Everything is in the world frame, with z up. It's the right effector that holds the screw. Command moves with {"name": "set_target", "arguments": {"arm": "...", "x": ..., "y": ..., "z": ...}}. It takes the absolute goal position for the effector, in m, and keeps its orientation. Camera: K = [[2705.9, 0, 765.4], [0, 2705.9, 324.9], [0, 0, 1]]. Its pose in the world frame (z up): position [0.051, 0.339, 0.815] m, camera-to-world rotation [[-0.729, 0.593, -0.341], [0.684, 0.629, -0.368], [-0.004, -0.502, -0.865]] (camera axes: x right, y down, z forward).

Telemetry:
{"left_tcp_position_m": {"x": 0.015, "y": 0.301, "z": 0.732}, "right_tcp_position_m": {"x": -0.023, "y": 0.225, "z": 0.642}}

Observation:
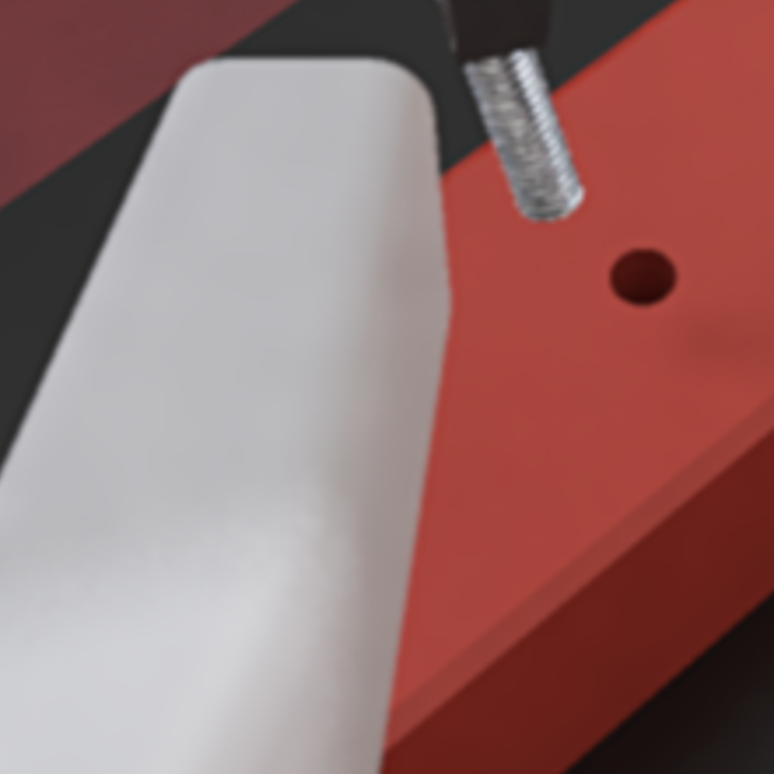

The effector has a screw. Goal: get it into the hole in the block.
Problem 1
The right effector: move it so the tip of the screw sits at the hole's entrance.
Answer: {"name": "set_target", "arguments": {"arm": "right", "x": -0.030, "y": 0.228, "z": 0.624}}

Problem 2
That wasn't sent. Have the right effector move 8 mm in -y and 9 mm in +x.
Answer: {"name": "set_target", "arguments": {"arm": "right", "x": -0.014, "y": 0.217, "z": 0.642}}
